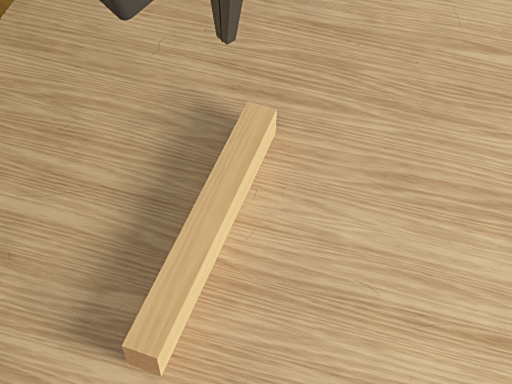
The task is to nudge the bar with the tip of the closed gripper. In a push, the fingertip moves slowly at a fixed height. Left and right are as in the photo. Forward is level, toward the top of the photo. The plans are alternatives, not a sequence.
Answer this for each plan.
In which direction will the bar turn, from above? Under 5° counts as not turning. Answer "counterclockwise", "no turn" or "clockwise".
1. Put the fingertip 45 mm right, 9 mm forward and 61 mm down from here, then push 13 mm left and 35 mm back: no turn
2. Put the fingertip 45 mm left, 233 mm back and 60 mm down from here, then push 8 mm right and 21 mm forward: no turn
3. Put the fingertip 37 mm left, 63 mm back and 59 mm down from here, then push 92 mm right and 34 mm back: clockwise
